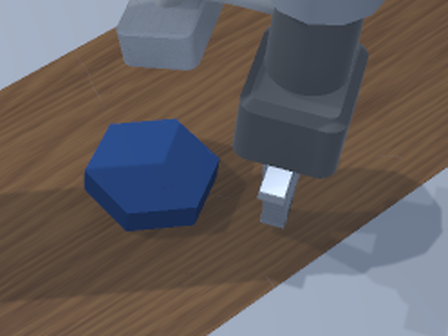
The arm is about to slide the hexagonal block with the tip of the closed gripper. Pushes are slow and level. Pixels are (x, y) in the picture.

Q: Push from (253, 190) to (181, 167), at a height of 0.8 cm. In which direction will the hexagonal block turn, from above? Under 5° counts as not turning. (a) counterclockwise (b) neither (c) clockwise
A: a
